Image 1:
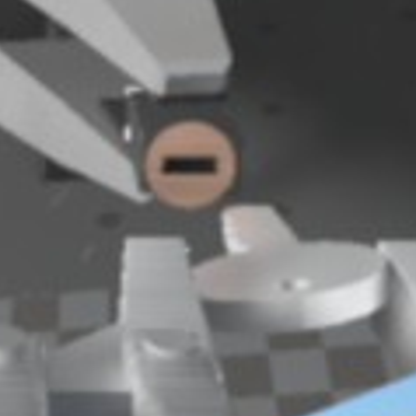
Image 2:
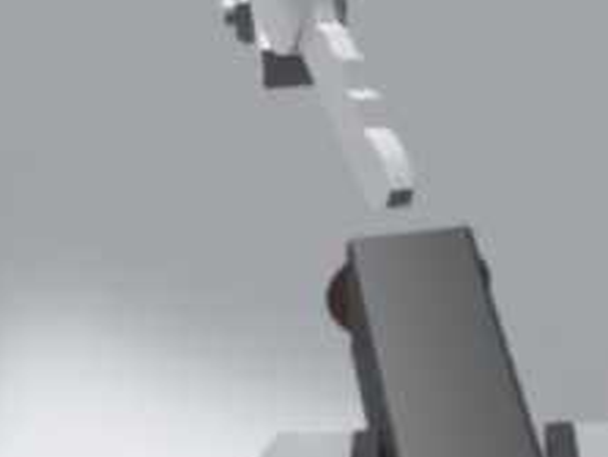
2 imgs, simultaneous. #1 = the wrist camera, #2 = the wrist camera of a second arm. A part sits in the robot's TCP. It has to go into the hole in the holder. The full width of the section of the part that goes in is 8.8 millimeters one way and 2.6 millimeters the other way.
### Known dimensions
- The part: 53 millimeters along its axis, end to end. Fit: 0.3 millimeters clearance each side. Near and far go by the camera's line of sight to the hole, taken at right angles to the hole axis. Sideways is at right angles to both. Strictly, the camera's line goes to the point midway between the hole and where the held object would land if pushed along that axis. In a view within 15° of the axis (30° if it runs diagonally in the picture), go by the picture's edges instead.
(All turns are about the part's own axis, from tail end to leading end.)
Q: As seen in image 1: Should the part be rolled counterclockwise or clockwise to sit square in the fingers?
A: clockwise
